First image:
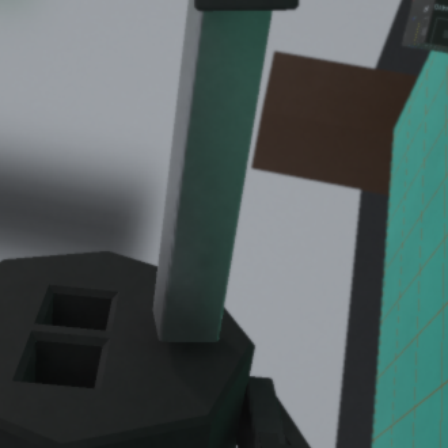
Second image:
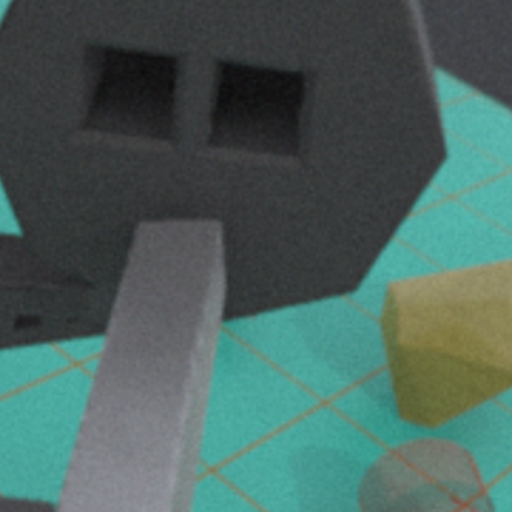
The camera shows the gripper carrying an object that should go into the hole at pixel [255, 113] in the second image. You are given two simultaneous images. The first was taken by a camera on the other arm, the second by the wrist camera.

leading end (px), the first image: (184,324)
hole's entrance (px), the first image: (78,306)
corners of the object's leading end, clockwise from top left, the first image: (152,307), (208,308), (219,341), (159,341)
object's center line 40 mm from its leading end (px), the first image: (217,91)
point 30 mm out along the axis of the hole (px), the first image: (88,147)
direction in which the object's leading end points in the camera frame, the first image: [-0.12, 0.91, 0.39]
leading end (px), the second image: (182,257)
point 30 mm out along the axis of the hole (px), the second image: (237,235)
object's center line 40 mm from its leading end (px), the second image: (137,463)
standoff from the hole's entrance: 3.0 mm
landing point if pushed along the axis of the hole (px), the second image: (184,245)
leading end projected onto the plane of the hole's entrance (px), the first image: (182,339)

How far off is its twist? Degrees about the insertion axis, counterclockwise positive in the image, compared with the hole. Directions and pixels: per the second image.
+9

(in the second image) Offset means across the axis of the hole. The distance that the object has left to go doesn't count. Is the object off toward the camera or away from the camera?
away from the camera

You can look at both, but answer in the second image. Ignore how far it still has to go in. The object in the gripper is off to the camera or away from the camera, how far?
Away from the camera, 19.2 mm.

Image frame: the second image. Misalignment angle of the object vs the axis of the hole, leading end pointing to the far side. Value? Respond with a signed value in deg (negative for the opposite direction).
0

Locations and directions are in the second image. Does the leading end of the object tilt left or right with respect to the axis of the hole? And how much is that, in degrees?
0°
